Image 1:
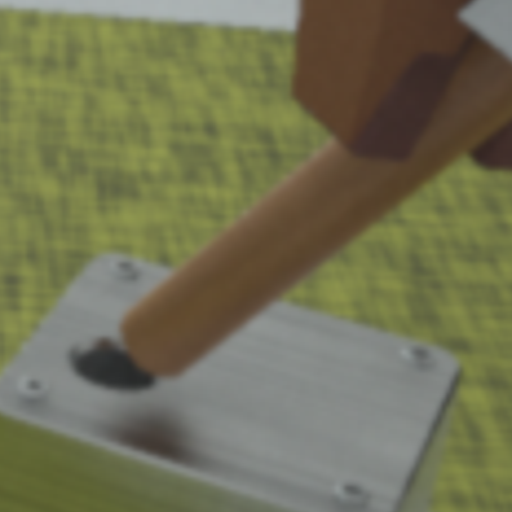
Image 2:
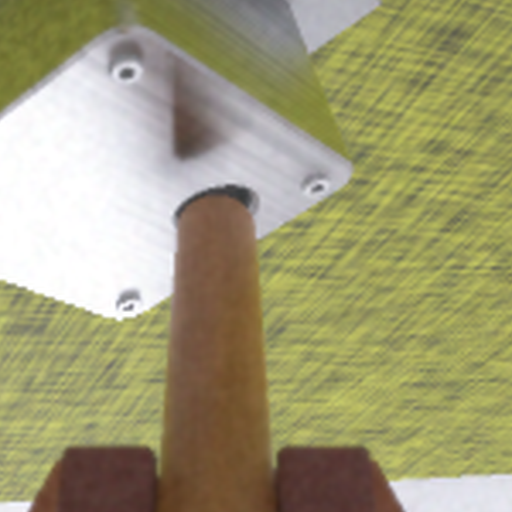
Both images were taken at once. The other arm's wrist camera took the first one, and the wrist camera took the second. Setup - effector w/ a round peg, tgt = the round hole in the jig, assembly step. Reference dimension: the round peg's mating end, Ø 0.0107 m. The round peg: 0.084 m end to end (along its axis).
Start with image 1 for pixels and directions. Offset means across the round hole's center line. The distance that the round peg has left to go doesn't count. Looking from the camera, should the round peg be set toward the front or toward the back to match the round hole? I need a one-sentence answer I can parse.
It should be set toward the back.

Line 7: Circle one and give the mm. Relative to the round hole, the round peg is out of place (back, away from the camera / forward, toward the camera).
Forward, toward the camera, 2.8 mm

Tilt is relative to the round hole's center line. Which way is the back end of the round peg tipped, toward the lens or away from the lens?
Toward the lens

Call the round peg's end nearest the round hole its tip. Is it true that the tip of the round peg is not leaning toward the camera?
Yes

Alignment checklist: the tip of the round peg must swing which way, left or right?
right

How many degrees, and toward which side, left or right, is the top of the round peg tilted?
28 degrees, right
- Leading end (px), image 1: [151, 345]
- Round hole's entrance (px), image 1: [116, 364]
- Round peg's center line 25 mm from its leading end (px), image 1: [271, 248]
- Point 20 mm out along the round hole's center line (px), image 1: [138, 233]
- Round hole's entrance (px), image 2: [216, 212]
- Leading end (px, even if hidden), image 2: [216, 228]
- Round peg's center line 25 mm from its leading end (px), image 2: [216, 328]
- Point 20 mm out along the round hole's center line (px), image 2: [252, 336]
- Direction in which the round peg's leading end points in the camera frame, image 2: [0.00, -0.38, 0.92]
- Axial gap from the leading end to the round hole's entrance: 5.5 mm
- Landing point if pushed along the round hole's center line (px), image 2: [206, 195]
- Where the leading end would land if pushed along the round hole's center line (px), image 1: [145, 380]
